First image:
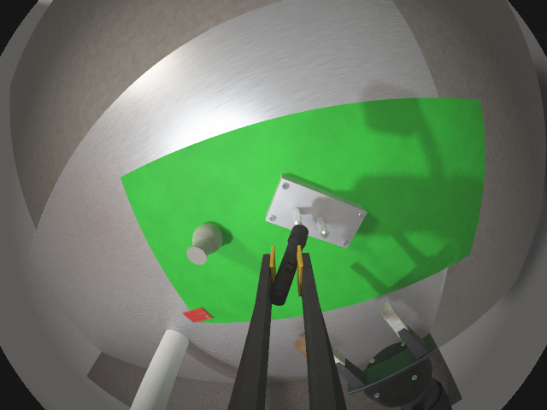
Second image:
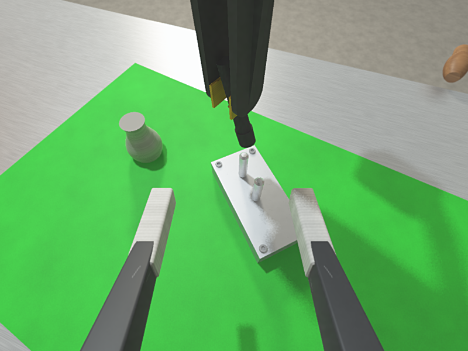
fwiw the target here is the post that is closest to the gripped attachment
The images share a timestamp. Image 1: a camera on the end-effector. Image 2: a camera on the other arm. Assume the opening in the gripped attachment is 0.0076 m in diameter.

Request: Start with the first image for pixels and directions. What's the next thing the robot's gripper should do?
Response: Tilt the gripped attachment's rear end 15 degrees to the right and 2 degrees nearer to the camera, pivoting on its leading end. Move the gripped attachment 0.6 mm to the left and 2.4 mm further from the camera. Then guide it straight on.
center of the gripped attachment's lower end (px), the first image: x=300, y=231
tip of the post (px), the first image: x=298, y=225
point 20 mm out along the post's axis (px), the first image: x=300, y=238
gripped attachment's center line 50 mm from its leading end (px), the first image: x=282, y=282
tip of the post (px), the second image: x=244, y=154
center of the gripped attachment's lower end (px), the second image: x=247, y=141
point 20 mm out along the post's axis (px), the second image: x=245, y=138
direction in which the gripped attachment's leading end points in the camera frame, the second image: [0.24, 0.57, 0.79]
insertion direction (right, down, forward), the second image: [0.00, 0.49, 0.87]
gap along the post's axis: 13.9 mm
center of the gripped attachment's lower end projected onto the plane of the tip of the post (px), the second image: x=246, y=152
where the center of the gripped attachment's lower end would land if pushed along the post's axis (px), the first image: x=298, y=223

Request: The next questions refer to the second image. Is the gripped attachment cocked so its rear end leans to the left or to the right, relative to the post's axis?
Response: left

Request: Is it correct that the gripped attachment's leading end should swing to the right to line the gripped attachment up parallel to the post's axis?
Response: no
